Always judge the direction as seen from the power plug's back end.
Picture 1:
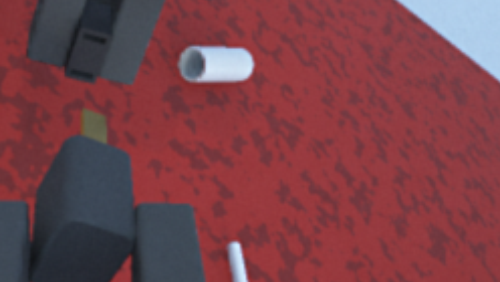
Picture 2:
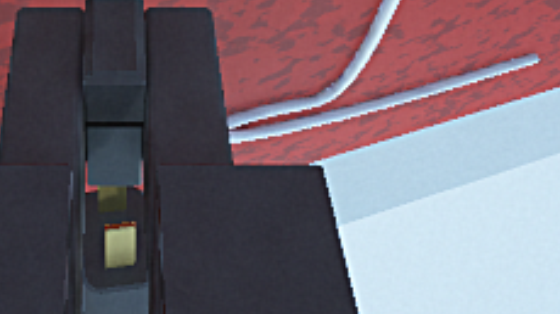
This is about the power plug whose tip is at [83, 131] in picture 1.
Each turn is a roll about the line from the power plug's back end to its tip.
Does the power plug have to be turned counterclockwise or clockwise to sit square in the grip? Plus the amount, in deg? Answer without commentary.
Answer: 24 degrees counterclockwise
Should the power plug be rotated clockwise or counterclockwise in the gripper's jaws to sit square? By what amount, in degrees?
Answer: 24 degrees counterclockwise
